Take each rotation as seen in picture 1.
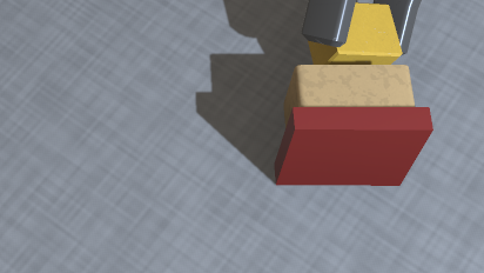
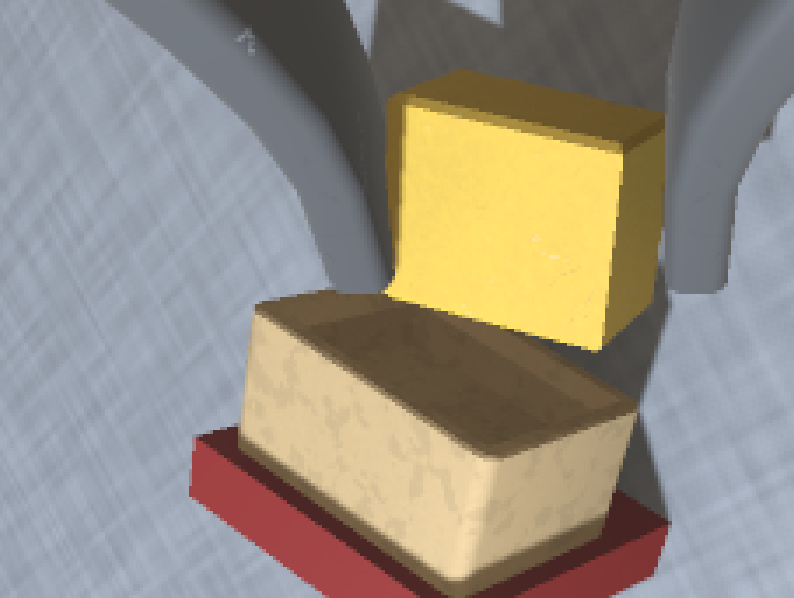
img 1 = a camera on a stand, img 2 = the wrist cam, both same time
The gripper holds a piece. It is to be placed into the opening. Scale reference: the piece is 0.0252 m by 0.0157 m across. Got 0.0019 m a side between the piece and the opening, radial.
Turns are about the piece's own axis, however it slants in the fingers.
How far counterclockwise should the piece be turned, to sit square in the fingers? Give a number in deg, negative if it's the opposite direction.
-20

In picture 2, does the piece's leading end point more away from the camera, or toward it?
away
